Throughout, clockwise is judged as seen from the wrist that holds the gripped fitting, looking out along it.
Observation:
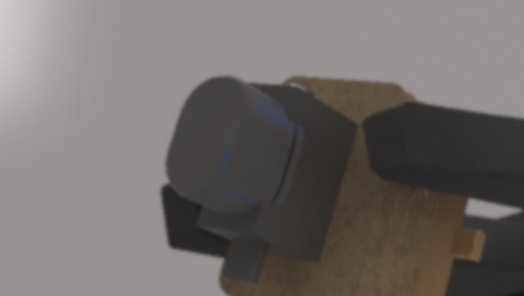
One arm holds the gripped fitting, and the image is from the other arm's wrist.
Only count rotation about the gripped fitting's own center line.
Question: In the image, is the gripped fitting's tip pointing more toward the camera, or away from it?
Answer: toward

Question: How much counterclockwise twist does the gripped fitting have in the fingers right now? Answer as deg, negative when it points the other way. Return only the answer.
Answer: 22

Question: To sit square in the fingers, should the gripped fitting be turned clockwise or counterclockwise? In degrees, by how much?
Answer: clockwise, 22°
